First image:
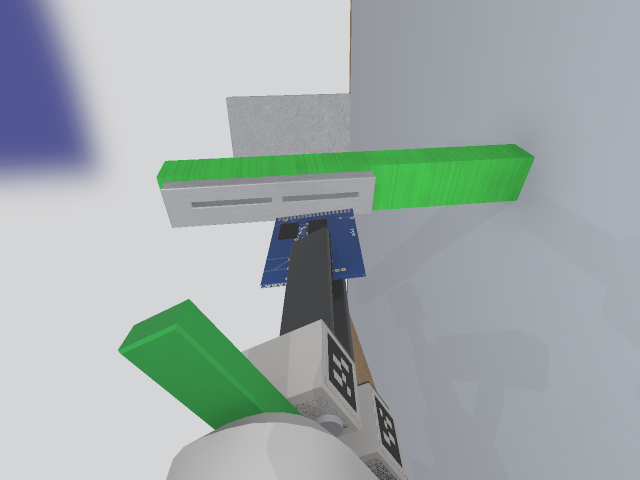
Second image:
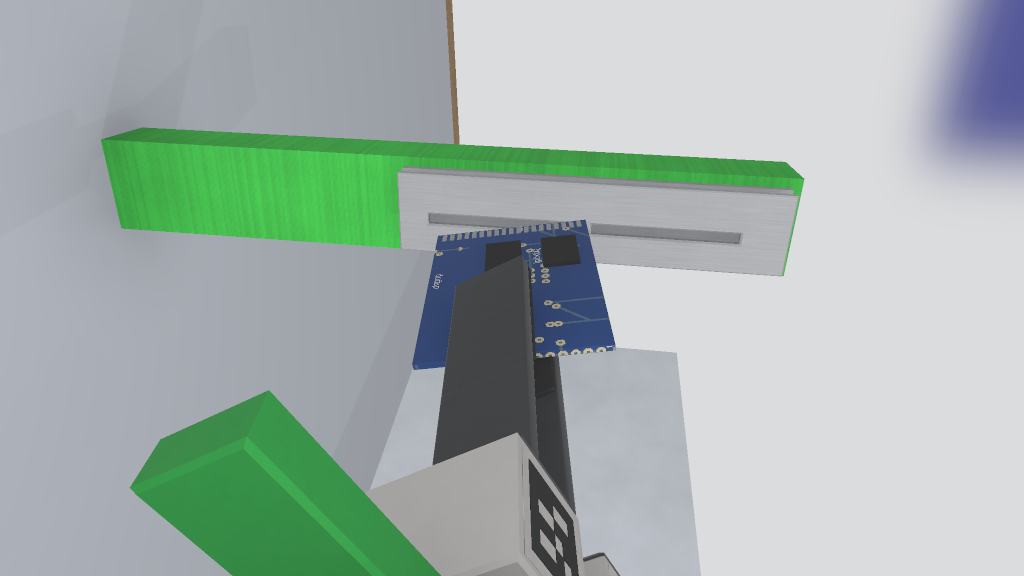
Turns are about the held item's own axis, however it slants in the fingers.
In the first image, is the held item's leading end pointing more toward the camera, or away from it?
away
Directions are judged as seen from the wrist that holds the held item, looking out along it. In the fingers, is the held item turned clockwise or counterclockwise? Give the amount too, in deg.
clockwise, 21 degrees
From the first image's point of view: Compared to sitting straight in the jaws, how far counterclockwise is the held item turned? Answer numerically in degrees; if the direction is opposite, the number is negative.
-21
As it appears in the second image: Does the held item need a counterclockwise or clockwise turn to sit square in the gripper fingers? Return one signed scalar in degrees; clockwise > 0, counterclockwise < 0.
-21
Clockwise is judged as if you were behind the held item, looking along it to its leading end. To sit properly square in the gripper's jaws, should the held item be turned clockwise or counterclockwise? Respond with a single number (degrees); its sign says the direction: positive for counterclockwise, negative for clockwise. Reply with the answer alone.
+21
